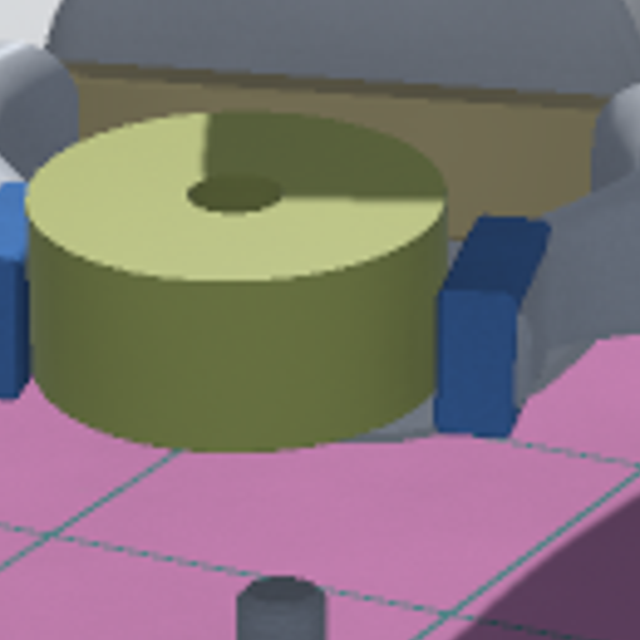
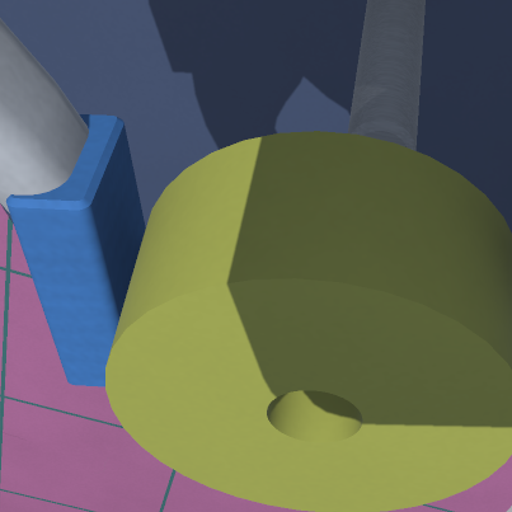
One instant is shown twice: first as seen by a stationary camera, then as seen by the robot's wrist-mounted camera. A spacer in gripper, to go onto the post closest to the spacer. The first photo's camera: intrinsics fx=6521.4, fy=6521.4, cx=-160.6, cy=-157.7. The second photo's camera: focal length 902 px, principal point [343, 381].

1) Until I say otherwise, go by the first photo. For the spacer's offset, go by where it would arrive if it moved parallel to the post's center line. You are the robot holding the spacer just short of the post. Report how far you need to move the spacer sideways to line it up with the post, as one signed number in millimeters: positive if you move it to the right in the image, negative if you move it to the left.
+3.3 mm

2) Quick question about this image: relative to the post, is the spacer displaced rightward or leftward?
It's displaced leftward.

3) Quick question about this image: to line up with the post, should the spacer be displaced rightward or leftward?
It should be displaced rightward.

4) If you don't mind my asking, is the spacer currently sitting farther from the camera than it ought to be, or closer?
farther

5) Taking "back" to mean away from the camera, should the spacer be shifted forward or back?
forward

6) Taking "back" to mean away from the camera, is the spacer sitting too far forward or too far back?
too far back

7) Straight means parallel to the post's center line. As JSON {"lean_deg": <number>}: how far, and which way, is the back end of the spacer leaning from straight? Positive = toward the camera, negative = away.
{"lean_deg": 5}
